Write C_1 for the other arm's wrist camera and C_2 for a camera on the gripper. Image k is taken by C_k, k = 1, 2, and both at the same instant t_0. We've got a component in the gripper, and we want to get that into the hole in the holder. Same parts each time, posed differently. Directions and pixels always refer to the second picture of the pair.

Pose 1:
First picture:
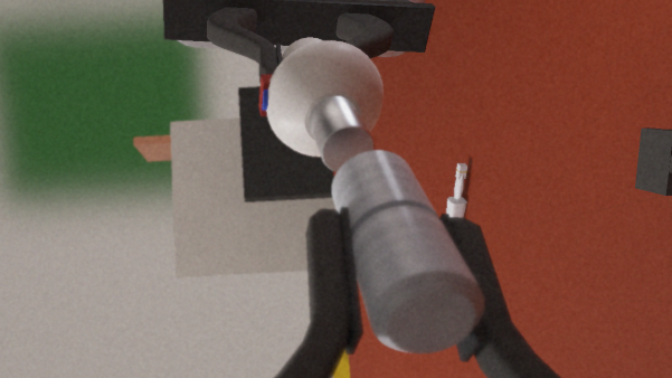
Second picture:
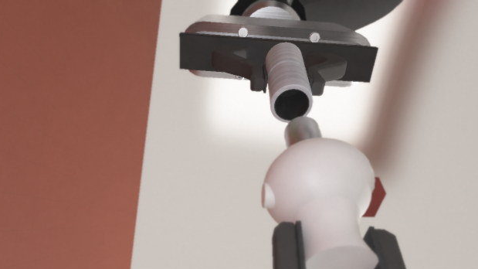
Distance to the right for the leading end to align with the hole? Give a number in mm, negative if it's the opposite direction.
-1.4

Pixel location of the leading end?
(301, 130)

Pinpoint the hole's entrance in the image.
(291, 105)

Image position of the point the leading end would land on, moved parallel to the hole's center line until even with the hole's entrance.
(296, 106)

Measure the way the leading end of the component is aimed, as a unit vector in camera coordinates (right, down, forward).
[-0.03, -0.74, 0.68]

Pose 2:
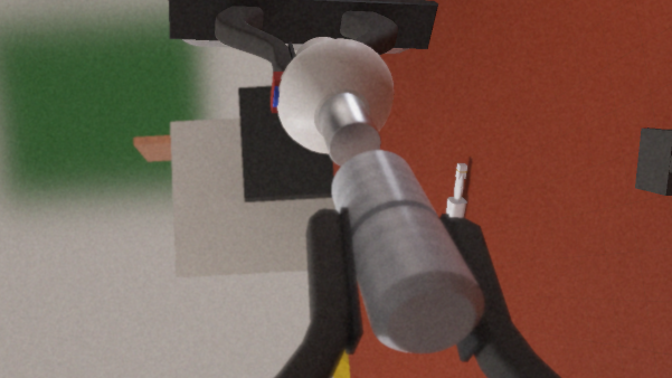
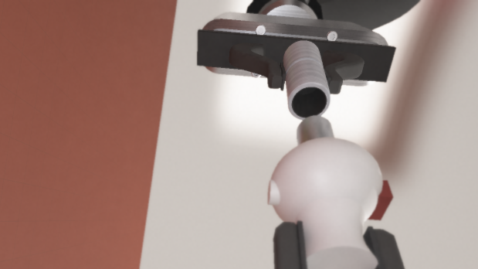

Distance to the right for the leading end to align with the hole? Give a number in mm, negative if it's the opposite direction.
0.0

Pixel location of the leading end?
(313, 130)

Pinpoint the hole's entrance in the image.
(309, 102)

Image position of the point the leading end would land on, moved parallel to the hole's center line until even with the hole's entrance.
(309, 102)

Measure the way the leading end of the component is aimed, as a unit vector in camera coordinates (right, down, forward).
[0.05, -0.74, 0.67]

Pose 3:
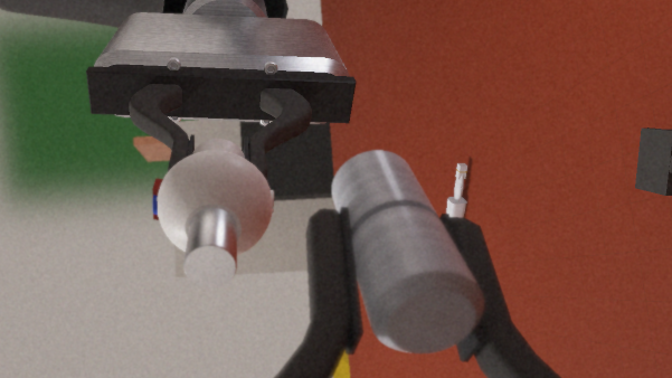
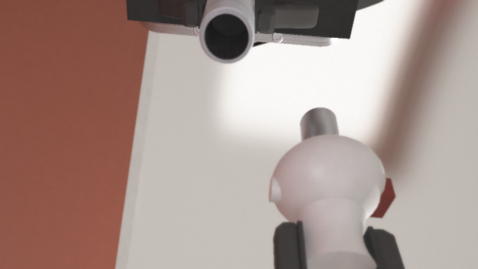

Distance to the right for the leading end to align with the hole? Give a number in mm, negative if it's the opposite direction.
-22.9

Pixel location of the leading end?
(318, 121)

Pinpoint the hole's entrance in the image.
(226, 37)

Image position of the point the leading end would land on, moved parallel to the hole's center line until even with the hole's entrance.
(317, 118)

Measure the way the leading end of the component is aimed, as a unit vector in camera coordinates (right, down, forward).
[0.06, -0.79, 0.61]

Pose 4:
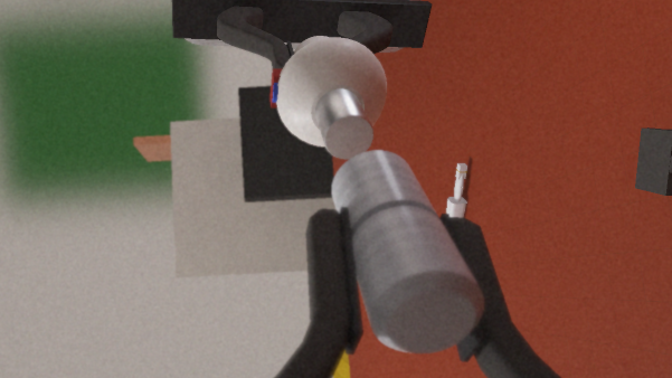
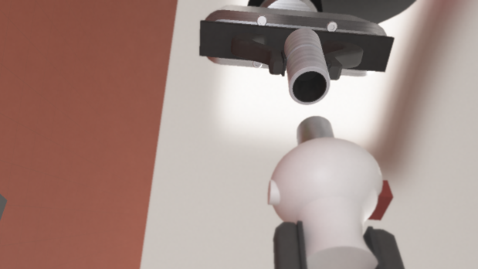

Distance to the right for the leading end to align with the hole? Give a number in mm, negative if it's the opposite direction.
1.0

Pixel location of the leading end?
(313, 130)

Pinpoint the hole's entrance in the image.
(309, 87)

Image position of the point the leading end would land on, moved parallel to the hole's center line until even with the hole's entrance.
(307, 91)

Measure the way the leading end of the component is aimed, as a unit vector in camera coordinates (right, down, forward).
[0.05, -0.74, 0.67]

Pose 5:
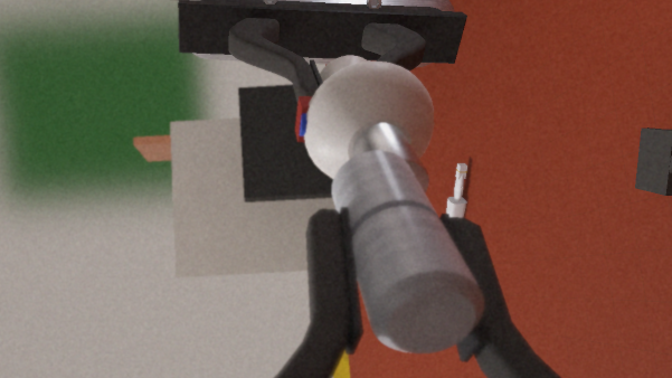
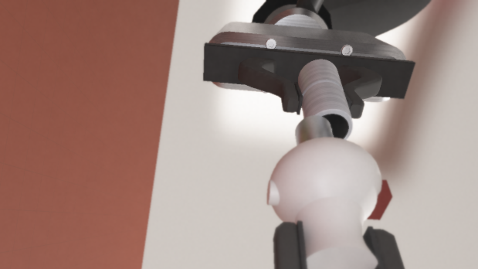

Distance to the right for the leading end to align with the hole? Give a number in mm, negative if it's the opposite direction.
4.7

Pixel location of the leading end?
(312, 130)

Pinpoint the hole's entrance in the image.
(329, 130)

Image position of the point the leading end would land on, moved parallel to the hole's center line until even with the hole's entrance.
(312, 129)

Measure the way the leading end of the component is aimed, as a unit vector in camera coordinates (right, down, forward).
[0.04, -0.74, 0.67]

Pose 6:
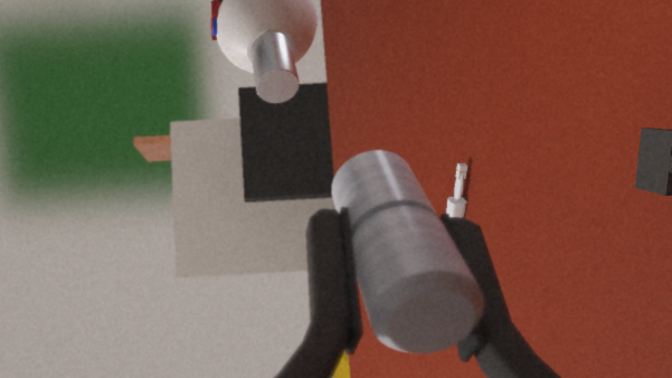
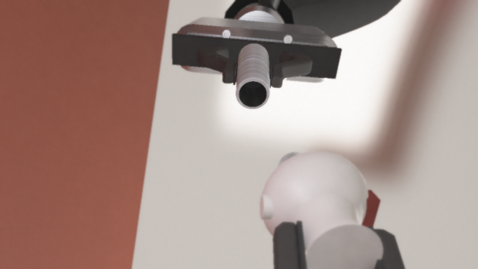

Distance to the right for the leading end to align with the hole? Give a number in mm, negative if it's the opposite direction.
-13.3

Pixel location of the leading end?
(293, 167)

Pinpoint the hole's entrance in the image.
(252, 94)

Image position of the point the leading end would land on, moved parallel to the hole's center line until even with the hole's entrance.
(286, 95)

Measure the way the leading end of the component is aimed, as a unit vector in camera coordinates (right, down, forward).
[-0.06, -0.49, 0.87]
